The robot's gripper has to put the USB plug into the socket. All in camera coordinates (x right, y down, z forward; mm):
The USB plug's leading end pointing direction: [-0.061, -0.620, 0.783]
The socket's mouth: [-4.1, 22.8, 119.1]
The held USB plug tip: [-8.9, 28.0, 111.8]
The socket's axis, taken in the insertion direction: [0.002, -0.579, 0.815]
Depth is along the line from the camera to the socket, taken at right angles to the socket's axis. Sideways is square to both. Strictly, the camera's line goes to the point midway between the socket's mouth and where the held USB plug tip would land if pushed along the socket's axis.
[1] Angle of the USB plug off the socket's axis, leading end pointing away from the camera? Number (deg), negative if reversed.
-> -3
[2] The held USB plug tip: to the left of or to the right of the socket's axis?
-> Left
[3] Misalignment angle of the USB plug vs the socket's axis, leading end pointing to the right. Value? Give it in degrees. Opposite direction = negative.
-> -4
